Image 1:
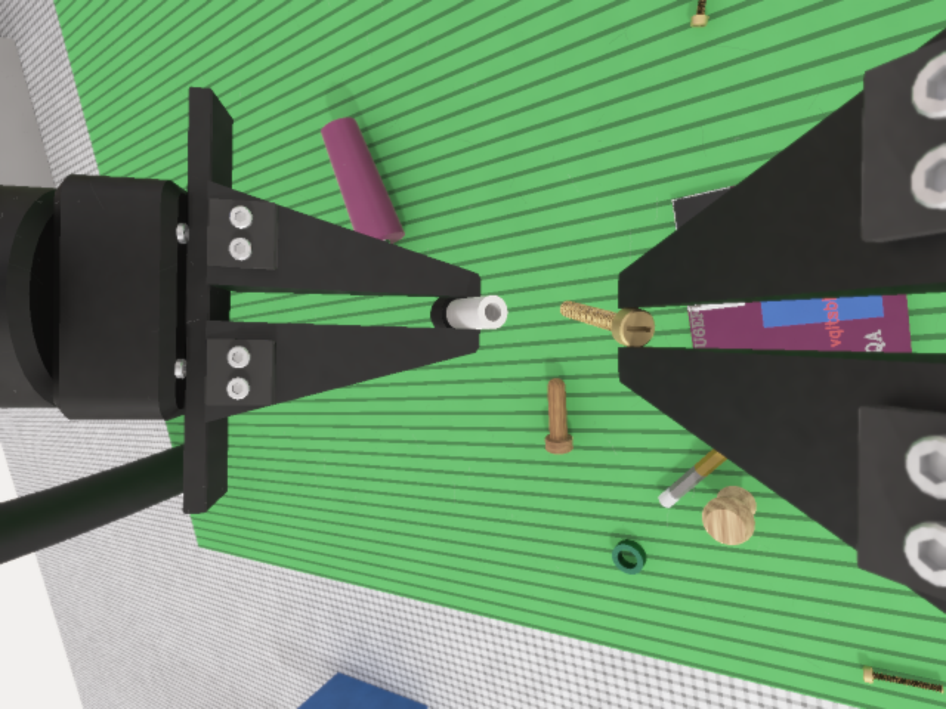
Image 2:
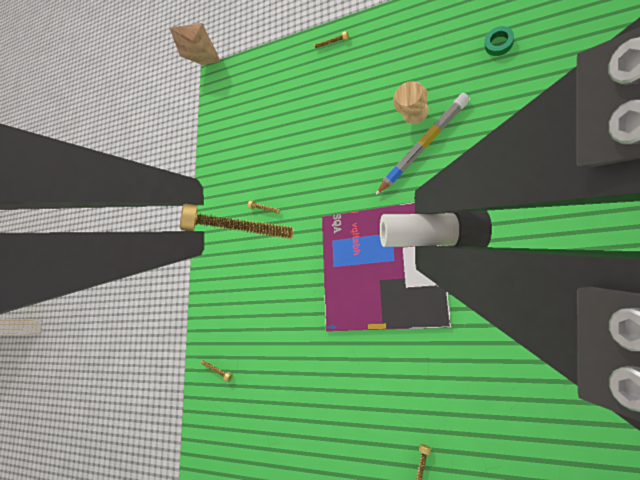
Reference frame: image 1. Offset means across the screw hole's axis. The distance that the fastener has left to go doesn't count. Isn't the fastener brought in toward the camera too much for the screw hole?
No
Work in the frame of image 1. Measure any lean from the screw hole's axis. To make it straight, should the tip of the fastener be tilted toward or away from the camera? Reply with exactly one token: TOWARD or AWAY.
TOWARD
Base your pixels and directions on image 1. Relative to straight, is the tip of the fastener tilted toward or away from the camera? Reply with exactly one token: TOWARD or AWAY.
AWAY
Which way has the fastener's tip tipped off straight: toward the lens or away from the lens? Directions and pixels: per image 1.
Away from the lens, by 12°.
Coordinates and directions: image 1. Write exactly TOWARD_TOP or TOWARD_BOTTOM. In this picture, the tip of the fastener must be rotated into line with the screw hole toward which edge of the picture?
TOWARD_BOTTOM
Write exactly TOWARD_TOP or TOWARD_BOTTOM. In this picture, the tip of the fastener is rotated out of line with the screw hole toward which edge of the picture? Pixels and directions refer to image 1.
TOWARD_TOP
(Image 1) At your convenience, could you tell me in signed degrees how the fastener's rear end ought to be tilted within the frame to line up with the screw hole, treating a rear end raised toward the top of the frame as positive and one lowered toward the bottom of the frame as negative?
+8°
